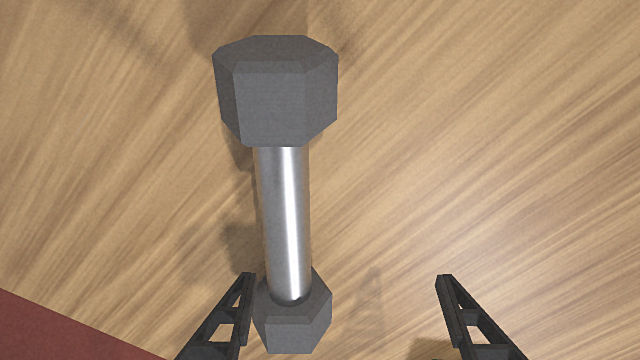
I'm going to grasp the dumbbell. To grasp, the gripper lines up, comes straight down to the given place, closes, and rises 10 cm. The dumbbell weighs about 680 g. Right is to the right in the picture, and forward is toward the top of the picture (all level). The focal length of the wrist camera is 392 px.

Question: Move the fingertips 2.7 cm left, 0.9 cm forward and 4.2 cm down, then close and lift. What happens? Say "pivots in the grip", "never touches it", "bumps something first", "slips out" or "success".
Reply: success
